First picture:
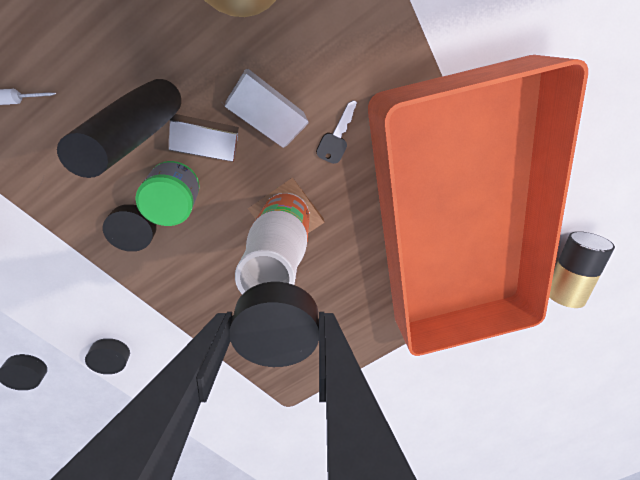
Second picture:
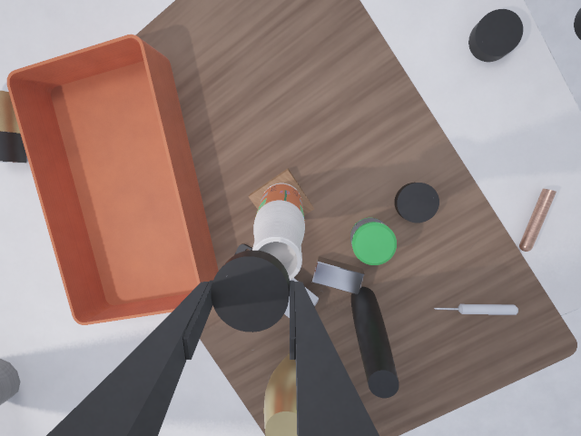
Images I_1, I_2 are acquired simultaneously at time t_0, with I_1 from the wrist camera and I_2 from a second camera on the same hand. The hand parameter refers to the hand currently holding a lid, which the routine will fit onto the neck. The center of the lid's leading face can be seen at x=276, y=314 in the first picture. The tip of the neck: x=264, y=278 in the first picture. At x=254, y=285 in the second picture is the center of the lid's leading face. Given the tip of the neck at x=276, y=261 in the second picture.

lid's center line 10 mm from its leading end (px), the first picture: x=275, y=333
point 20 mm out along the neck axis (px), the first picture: x=257, y=300
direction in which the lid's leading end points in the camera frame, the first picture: [-0.03, -0.51, 0.86]
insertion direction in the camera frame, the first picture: [0.00, -0.32, 0.95]
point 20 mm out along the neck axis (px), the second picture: x=274, y=280
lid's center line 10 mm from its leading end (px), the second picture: x=250, y=293
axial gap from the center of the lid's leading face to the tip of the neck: 27.4 mm
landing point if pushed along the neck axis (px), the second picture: x=259, y=257
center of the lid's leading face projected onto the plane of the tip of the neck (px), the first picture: x=283, y=283
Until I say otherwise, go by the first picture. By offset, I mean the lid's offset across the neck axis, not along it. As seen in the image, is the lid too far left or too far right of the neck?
Too far right
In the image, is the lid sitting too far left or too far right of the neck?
Right
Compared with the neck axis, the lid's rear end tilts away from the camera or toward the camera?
away
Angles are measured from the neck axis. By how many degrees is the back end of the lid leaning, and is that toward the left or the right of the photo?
5°, toward the right.
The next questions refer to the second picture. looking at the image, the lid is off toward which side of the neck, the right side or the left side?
the left side
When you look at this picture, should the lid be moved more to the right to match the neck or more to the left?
right
